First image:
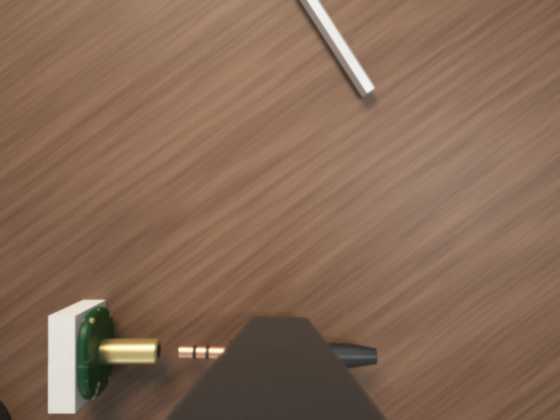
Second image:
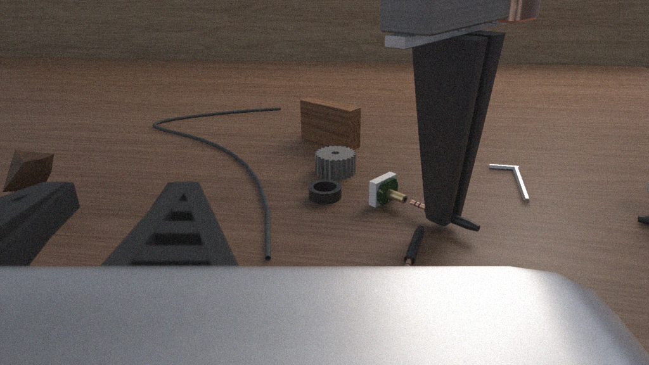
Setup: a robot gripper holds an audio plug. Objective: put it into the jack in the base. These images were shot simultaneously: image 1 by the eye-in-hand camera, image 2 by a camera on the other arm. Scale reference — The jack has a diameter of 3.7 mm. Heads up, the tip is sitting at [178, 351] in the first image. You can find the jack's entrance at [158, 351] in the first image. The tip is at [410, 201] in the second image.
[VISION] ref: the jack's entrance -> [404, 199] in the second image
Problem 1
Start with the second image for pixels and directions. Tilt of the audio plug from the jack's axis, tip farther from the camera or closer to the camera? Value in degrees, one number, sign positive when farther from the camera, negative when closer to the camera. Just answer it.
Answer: 1.5
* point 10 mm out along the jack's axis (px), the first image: [195, 351]
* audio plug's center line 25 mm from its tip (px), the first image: [269, 353]
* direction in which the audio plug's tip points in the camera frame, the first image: [-1.00, -0.02, 0.01]
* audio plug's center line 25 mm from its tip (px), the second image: [440, 213]
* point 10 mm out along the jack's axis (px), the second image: [416, 204]
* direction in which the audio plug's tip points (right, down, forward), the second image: [-0.68, -0.29, 0.67]
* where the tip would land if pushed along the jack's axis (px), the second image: [404, 199]
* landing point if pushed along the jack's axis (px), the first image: [158, 351]
